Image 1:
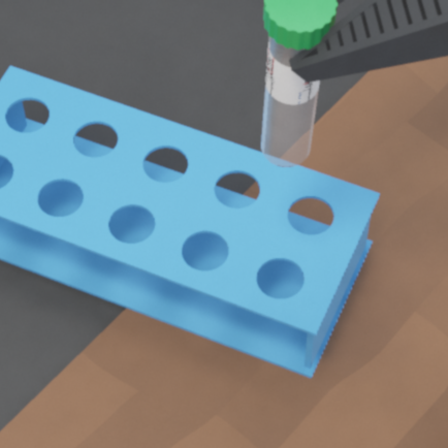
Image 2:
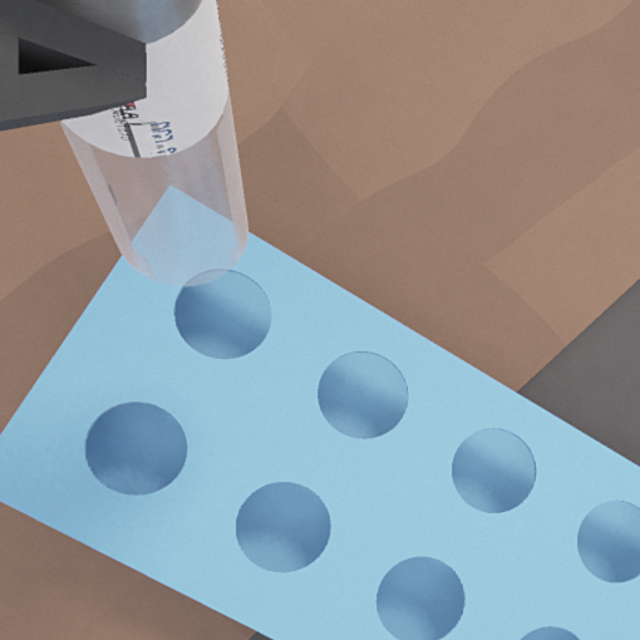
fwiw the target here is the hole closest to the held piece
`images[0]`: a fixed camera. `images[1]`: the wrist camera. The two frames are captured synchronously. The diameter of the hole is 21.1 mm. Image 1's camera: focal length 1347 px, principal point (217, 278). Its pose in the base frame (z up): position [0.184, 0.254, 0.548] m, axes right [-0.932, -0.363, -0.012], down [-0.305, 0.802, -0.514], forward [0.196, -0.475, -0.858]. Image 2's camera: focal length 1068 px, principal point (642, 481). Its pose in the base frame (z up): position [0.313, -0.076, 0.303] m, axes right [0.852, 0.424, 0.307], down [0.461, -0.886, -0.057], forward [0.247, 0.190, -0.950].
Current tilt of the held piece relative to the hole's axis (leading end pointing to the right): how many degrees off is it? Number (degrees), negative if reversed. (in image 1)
-2
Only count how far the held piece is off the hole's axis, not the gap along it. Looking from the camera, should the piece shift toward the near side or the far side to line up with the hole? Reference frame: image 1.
Near side
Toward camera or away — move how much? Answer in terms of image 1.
5 mm toward the camera.
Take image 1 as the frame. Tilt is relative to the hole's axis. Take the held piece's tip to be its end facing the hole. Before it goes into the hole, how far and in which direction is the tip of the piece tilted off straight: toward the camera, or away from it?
5° away from the camera
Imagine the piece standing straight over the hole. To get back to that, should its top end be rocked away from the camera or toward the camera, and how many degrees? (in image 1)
Away from the camera, 5 degrees.
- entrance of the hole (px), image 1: (280, 278)
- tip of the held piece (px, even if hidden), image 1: (285, 147)
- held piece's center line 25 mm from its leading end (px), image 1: (289, 112)
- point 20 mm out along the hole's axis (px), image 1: (281, 254)
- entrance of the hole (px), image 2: (223, 314)
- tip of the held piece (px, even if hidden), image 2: (182, 228)
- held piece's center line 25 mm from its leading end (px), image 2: (160, 155)
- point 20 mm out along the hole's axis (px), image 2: (217, 294)
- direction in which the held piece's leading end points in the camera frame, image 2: [-0.29, 0.15, 0.94]
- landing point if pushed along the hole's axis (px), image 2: (221, 337)
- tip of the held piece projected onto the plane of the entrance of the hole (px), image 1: (279, 267)
